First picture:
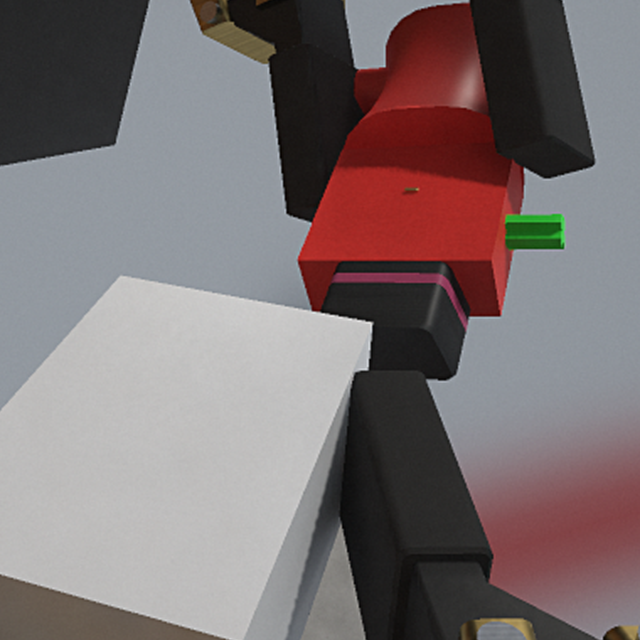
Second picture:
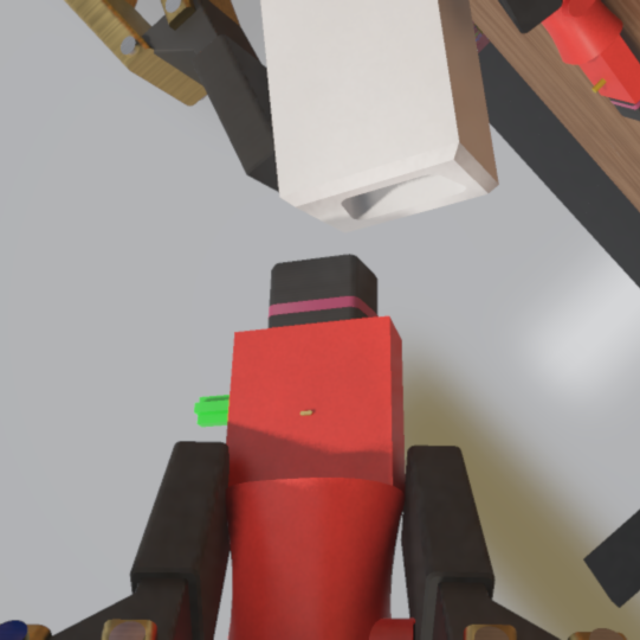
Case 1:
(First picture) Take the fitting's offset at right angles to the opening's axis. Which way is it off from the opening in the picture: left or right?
Right
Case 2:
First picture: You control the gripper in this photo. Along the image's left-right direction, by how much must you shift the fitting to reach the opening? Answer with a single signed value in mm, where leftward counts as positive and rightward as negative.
+19.2 mm
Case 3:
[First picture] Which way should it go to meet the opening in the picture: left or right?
Left
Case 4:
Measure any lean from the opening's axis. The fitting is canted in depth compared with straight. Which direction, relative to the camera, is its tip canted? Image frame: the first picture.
Away from the camera
